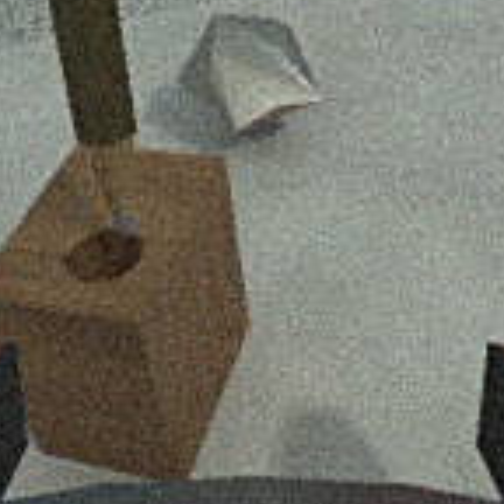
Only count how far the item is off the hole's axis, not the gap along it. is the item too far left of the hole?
no

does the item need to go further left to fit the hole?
yes

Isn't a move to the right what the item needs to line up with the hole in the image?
No

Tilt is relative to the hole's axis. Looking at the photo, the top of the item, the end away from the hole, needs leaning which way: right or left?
left

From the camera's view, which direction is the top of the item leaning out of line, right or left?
Right
